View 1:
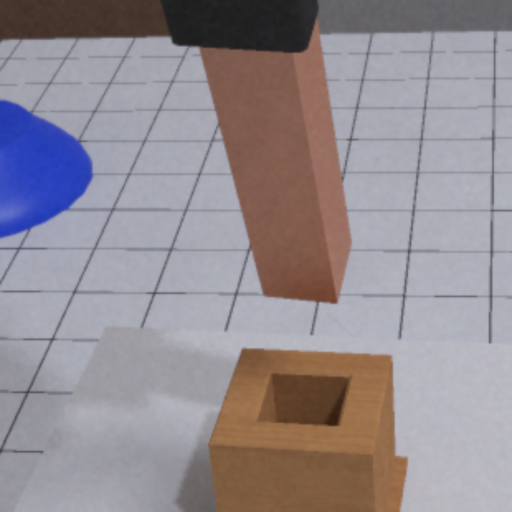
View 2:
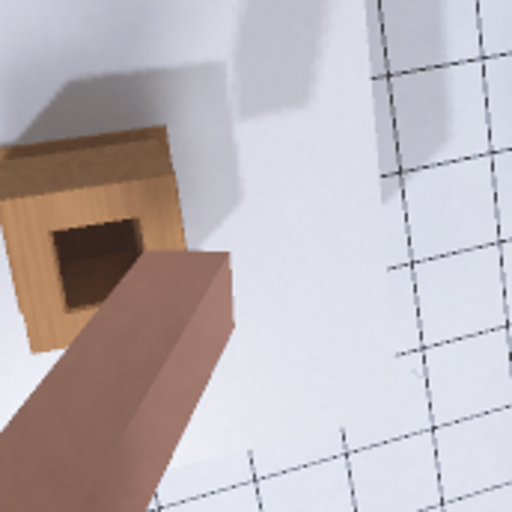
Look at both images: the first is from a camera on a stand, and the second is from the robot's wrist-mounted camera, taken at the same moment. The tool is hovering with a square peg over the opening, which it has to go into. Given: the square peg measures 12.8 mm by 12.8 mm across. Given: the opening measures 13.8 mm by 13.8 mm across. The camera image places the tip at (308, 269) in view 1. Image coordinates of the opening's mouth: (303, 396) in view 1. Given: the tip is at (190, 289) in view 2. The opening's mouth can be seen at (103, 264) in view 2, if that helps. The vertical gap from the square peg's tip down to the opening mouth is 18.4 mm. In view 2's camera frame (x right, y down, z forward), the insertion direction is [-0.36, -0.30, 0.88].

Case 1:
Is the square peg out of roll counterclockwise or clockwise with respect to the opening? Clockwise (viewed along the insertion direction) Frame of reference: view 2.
Clockwise
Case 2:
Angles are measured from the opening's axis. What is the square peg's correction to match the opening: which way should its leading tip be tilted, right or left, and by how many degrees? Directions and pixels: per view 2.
Left, 22 degrees
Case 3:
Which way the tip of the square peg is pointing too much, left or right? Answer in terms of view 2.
It points too much to the right.
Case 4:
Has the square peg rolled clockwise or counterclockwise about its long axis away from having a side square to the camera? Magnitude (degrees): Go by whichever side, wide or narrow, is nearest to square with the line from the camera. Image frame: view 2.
Counterclockwise, 32°
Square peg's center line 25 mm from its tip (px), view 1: (288, 174)
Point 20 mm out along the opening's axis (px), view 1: (295, 298)
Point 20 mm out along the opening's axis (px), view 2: (113, 307)
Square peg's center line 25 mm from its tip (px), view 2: (144, 363)
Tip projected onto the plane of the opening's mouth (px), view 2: (174, 252)
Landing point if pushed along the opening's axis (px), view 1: (314, 357)
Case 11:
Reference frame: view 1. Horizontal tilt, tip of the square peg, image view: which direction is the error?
Right
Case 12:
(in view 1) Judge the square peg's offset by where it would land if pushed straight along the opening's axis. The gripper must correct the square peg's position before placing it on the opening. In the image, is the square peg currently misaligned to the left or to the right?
To the right
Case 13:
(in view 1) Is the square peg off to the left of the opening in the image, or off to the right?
It's off to the right.
